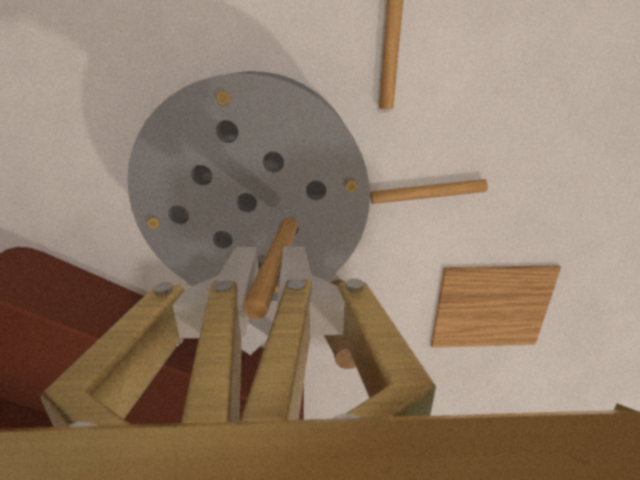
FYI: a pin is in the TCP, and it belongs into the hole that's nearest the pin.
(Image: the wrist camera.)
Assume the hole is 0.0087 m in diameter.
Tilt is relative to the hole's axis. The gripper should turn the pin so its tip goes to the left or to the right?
So the tip goes to the left.
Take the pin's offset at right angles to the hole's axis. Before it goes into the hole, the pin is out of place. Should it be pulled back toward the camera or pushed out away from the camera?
Pushed out
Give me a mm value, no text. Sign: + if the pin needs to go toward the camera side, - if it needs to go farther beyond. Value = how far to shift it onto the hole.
-6.1
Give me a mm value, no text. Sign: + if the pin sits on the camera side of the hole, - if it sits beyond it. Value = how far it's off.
6.1
